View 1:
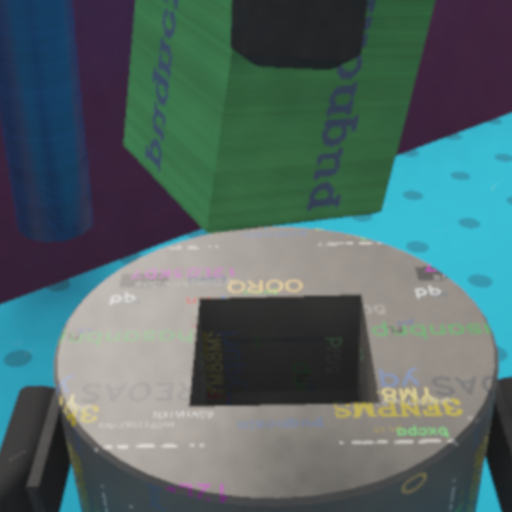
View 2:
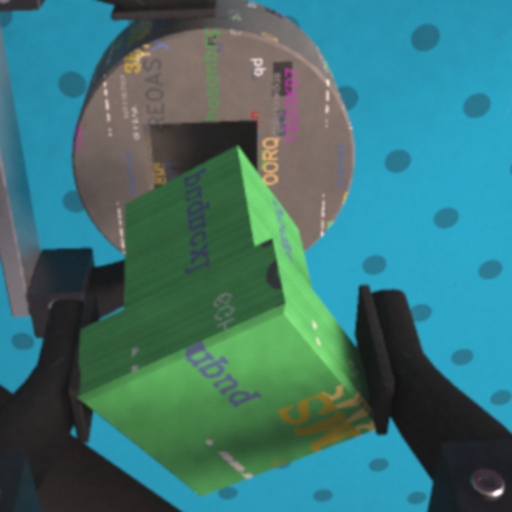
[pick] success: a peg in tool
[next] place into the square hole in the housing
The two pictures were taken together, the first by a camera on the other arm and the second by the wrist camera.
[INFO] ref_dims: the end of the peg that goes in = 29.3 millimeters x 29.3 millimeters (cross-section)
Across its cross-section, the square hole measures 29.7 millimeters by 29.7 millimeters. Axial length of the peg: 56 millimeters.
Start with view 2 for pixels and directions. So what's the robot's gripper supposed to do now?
Swing the peg's tail end 3.6 deg to the left and 10.4 deg nearer to the camera, pivoting on its tip. Turn it 29.1 deg clockwise, as seen from its tail end. Move the peg 2.6 mm to the left and 4.7 mm further from the camera. Then push it straight in.
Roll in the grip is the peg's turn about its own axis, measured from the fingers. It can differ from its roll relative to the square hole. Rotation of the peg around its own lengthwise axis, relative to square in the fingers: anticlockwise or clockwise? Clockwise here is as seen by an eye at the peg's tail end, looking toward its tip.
anticlockwise
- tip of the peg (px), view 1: (248, 182)
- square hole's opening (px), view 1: (281, 346)
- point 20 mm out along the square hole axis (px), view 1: (280, 245)
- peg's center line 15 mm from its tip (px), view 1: (264, 87)
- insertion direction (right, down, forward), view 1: [0.04, 0.82, 0.57]
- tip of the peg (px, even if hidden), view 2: (213, 214)
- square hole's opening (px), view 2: (202, 173)
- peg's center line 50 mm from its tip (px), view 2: (234, 390)
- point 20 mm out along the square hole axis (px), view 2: (202, 211)
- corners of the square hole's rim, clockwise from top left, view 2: (142, 124), (257, 119), (258, 219), (150, 223)
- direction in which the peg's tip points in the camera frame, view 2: [-0.07, -0.66, 0.75]
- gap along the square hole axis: 29.8 mm
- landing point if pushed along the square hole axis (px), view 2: (211, 157)
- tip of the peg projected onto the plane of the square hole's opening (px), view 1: (254, 336)
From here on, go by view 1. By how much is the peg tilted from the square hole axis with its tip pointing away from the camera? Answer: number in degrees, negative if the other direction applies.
-3.3
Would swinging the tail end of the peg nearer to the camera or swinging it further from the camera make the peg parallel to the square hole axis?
nearer
